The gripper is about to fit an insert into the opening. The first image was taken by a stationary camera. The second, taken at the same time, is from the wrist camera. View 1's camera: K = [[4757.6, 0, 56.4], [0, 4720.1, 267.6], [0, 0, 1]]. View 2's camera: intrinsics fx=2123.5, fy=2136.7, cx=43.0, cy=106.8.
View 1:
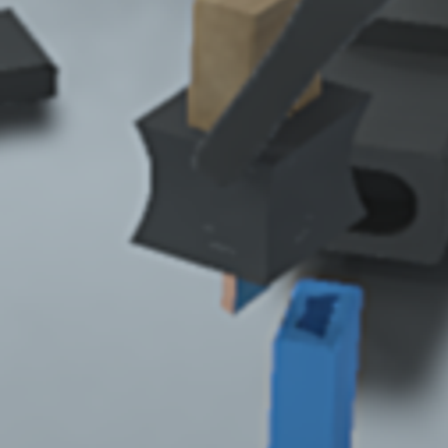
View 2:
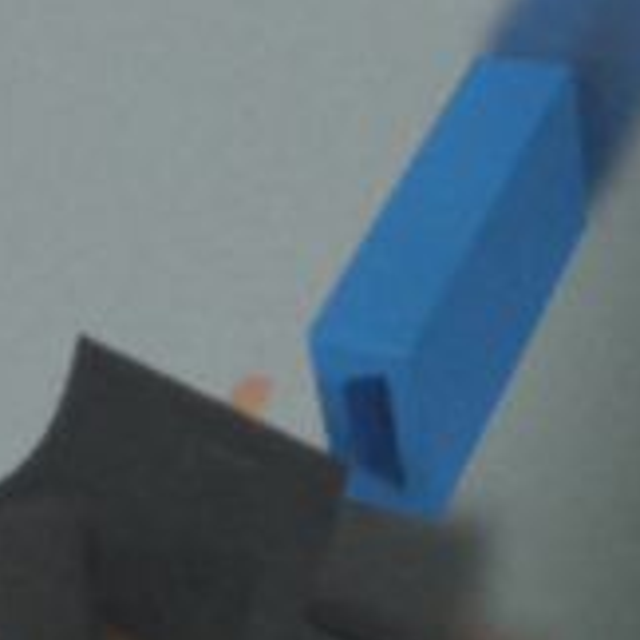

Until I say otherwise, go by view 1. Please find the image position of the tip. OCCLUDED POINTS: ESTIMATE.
(244, 299)
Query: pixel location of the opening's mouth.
(317, 312)
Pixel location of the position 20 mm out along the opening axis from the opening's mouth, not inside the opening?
(326, 145)
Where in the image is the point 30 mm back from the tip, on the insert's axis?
(257, 41)
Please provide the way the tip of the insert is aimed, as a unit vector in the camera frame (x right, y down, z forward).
[-0.03, 0.88, 0.48]
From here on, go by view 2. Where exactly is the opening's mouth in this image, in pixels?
(372, 430)
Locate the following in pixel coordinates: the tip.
(250, 412)
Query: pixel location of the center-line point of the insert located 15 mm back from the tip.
(135, 591)
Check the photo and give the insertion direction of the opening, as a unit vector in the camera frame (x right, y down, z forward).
[0.48, -0.58, 0.65]
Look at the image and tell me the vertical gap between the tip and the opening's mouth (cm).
0.05 cm
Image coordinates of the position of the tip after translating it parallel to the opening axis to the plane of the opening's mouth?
(253, 407)
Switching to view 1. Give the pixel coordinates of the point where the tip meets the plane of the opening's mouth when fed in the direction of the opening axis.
(244, 303)
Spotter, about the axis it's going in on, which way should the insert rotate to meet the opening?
Counterclockwise
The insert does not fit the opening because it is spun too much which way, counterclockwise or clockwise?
clockwise
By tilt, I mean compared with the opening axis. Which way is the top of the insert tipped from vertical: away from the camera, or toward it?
away
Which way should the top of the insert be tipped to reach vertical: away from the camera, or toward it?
toward
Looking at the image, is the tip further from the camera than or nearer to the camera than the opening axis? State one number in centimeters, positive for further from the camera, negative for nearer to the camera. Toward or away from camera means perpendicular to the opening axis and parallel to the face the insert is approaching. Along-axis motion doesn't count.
0.11
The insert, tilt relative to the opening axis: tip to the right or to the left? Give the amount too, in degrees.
0°
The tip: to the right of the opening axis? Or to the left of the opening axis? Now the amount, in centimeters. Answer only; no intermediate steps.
left, 0.76 cm
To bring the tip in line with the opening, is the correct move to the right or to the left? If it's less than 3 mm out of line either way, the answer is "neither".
right
